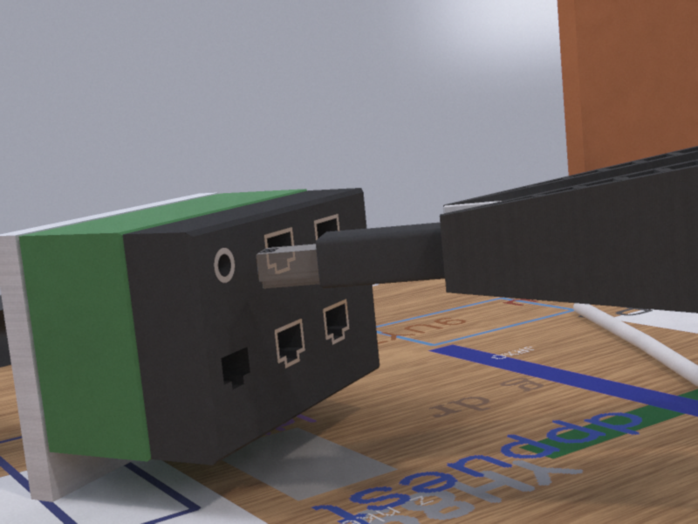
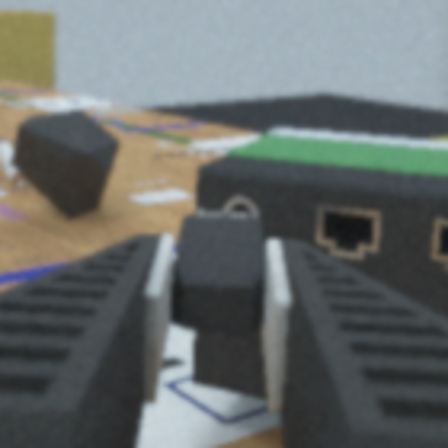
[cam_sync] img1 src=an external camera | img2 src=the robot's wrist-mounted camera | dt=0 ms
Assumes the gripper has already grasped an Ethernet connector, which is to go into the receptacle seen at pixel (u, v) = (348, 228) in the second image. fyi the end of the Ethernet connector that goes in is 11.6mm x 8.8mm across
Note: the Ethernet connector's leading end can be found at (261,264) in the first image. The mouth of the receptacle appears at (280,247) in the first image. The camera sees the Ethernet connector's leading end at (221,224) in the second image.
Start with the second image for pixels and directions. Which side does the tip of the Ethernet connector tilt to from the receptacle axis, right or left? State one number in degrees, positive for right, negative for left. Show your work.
Tip at (221,224)
50 mm back along its center line: (217,296)
If it were straight, that would be at (117,287)
The difference has a component of 93.0 px right
At about 5.06 px/mm, that's 93.0 / 5.06 = 18.4 mm
Its back end leans asin(18.4 / 50) = 22° that way, so its tip points left
So: -22
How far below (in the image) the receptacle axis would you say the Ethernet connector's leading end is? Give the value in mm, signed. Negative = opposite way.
-0.4
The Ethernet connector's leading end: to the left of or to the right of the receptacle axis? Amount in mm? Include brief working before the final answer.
Tip at (221,224), receptacle at (348,228)
Gap along the axis ≈ 11.4 mm
Pushed straight in, it lands at (239,214)
Its miss has a component of 109.4 px left
Scale that way ≈ 4.09 px/mm
Offset = 109.4 / 4.09 = 26.7 mm
So: 26.7 mm left
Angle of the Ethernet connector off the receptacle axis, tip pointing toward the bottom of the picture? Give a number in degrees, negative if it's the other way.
0
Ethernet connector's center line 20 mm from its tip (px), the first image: (342,258)
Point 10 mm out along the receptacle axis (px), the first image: (311,247)
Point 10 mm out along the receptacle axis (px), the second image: (336,238)
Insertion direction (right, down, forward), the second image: [0.44, -0.20, 0.88]
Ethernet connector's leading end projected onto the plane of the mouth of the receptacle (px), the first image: (223,265)
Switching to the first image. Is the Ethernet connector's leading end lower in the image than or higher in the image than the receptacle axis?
Lower
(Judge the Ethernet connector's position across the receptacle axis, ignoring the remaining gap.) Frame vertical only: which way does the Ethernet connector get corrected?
Toward the top
